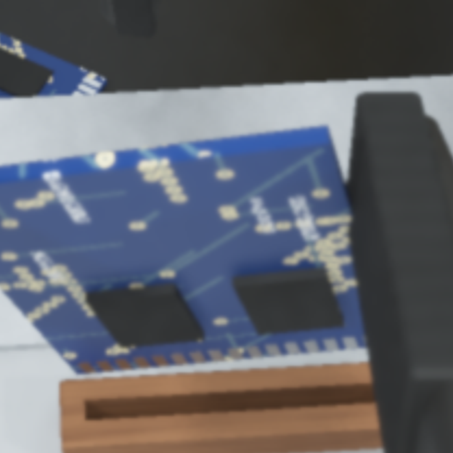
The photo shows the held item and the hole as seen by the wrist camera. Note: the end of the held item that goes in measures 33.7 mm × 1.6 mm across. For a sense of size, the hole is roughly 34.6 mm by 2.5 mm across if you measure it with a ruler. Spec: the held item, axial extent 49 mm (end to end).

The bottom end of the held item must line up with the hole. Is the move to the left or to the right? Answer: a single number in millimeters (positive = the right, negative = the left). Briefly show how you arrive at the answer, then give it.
Leading end at (231, 354), hole at (238, 401)
Gap along the axis ≈ 11.9 mm
Pushed straight in, it lands at (226, 402)
Its miss has a component of 12.5 px to the left
Scale that way ≈ 8.97 px/mm
Offset = 12.5 / 8.97 = 1.4 mm
Answer: 1.4
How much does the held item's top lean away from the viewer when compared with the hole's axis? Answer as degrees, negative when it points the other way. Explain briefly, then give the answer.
Leading end at (231, 354)
30 mm back along its center line: (168, 248)
If it were straight, that would be at (247, 202)
The difference has a component of 48.5 px toward the viewer
At about 9.59 px/mm, that's 48.5 / 9.59 = 5.1 mm
Its top leans asin(5.1 / 30) = 10° that way, so its leading end points away from the viewer
Answer: -10
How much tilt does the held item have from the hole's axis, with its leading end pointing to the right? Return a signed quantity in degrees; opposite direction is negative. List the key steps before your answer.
Leading end at (231, 354)
30 mm back along its center line: (168, 248)
If it were straight, that would be at (247, 202)
The difference has a component of 72.4 px to the left
At about 11.17 px/mm, that's 72.4 / 11.17 = 6.5 mm
Its top leans asin(6.5 / 30) = 13° that way, so its leading end points to the right
Answer: 13
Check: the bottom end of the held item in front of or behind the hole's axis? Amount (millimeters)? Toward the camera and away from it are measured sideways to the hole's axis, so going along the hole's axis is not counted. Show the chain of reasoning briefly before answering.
Leading end at (231, 354), hole at (238, 401)
Gap along the axis ≈ 11.9 mm
Pushed straight in, it lands at (226, 402)
Its miss has a component of 3.3 px toward the viewer
Scale that way ≈ 8.31 px/mm
Offset = 3.3 / 8.31 = 0.4 mm
Answer: In front, 0.4 mm
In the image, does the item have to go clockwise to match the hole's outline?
No.
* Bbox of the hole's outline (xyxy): [84, 381, 393, 420]
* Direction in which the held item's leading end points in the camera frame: [0.24, 0.49, 0.84]
